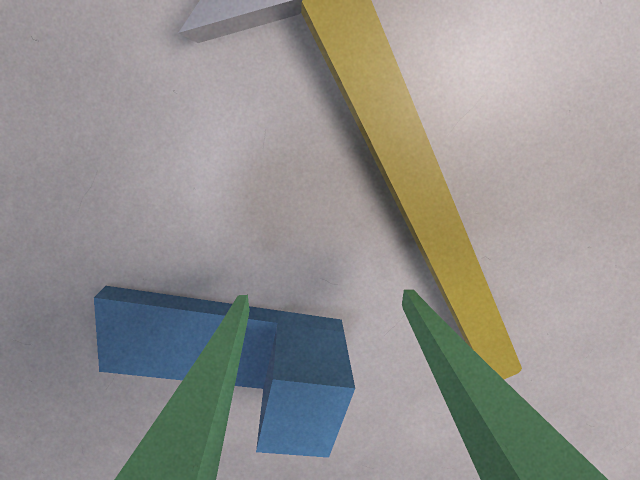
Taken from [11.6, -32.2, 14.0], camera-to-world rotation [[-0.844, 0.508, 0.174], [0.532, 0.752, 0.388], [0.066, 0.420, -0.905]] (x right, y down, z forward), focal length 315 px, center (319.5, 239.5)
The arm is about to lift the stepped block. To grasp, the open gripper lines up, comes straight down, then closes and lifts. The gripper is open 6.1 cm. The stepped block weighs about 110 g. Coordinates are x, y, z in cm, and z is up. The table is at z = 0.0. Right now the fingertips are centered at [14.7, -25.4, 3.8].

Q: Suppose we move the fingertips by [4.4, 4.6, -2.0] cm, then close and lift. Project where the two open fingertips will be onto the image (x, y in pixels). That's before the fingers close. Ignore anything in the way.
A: [241, 377] and [356, 372]

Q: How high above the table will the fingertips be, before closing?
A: 1.7 cm

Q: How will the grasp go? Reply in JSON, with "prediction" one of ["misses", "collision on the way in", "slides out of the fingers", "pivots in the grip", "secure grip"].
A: {"prediction": "secure grip"}
